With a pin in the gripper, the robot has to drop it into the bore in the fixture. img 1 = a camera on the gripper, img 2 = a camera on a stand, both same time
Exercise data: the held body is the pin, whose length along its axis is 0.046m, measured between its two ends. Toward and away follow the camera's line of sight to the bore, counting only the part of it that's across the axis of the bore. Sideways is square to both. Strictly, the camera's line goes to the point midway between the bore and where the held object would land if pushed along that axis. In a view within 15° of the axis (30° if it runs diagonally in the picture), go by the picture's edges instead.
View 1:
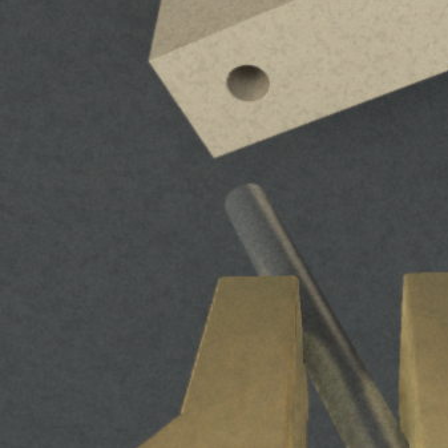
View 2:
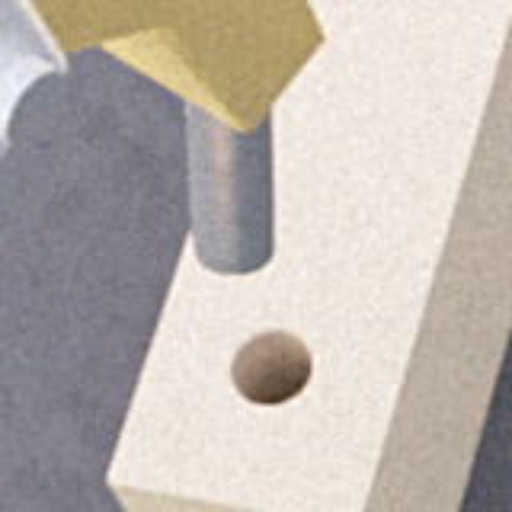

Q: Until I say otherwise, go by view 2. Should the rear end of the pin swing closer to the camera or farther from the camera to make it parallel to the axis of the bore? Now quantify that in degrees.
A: 13° closer
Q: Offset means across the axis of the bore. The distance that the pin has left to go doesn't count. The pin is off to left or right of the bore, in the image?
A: Right
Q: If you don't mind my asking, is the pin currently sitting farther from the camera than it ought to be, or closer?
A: closer
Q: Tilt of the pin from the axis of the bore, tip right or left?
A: left
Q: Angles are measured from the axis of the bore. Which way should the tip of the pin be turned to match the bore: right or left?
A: Right
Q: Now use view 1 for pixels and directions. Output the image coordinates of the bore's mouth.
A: (248, 84)
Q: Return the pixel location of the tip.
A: (245, 201)
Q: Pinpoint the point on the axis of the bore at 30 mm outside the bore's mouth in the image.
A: (238, 222)
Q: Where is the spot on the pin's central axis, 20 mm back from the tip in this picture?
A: (298, 299)
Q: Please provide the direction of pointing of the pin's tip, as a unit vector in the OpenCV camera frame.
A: [-0.38, -0.64, 0.67]
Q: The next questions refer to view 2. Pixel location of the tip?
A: (235, 247)
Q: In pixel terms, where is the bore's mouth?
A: (272, 366)
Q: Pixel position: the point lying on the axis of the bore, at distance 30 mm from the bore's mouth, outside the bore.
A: (178, 184)
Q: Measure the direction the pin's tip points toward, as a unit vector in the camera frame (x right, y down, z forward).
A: [-0.11, 0.70, 0.70]
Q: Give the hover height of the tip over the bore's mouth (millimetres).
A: 23
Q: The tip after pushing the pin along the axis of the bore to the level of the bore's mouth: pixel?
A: (302, 382)
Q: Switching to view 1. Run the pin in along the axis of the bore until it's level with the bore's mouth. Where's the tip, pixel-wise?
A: (251, 99)
